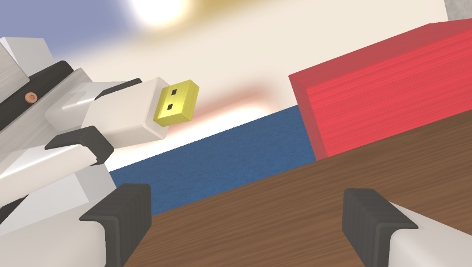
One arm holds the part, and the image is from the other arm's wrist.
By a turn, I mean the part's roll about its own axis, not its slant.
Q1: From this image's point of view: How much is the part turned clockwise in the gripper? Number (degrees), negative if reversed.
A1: -21
